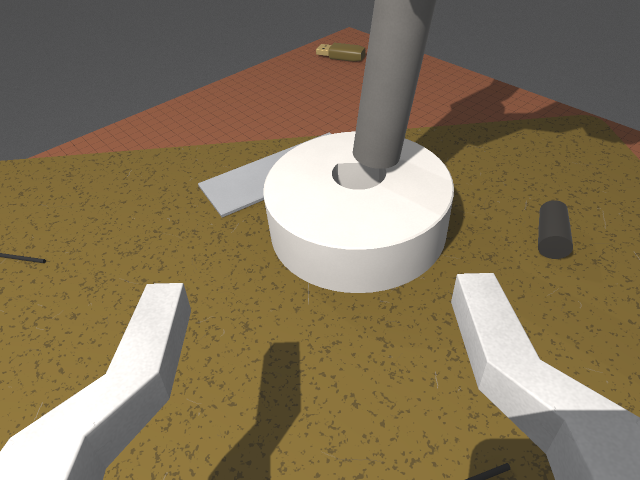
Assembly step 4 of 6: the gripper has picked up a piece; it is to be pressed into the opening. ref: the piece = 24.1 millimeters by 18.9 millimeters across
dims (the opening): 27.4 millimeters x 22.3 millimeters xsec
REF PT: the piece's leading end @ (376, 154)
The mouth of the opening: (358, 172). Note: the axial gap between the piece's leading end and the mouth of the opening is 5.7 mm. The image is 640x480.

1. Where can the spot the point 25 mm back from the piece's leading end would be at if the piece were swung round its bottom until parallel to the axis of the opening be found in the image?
(377, 109)
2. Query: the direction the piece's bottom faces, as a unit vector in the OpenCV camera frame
[-0.08, 0.71, 0.70]
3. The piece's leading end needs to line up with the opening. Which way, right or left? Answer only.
left
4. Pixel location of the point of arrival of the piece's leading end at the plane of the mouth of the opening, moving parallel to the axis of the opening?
(375, 163)
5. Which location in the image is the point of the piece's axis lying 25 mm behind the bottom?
(384, 110)
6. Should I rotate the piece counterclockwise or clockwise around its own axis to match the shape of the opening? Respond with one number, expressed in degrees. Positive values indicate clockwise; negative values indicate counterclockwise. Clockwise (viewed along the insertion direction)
+1
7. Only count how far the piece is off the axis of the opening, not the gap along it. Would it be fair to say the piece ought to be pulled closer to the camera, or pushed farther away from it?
pulled
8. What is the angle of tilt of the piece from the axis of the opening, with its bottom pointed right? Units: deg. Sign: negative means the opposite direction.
-8
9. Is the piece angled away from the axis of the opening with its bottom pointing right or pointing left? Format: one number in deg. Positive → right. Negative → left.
-8
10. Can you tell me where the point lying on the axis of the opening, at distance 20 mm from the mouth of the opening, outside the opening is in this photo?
(358, 138)
